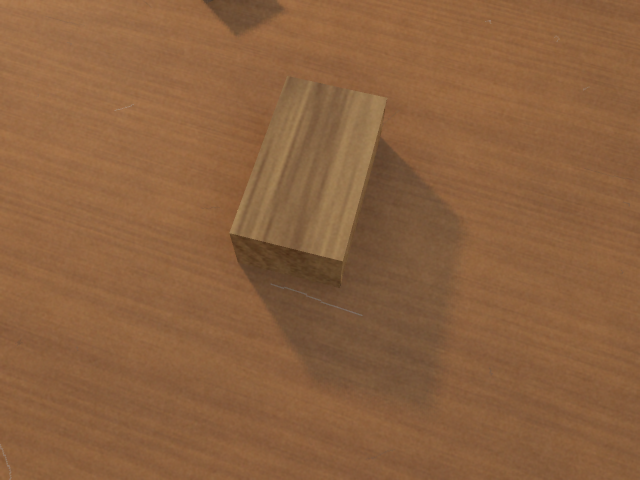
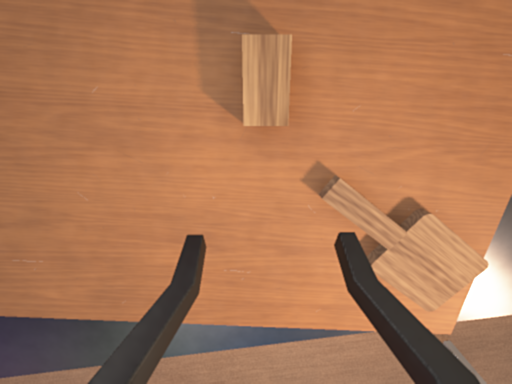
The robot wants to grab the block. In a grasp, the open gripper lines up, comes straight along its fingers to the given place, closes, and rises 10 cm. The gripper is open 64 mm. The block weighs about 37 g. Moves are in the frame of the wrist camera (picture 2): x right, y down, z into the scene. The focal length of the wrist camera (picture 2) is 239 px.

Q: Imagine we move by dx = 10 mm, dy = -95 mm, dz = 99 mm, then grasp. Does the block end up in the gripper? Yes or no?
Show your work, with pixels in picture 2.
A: Open fingertips: (239, 113) and (310, 113)
Their height above the table: 6 mm
Way in: clear.
The fingers overlap it by 21 mm from their tips.
Width at the pads: 38 mm
Once gripped, the pads press on it head-on.
Weight: about 37 g
Center of mass: (265, 84)
The pads can hold that.
Answer: Yes

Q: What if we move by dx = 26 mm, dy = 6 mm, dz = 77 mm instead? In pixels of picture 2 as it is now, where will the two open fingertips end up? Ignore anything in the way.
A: (256, 228) and (335, 227)

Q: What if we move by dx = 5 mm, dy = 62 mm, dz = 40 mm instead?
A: (225, 323) and (322, 321)
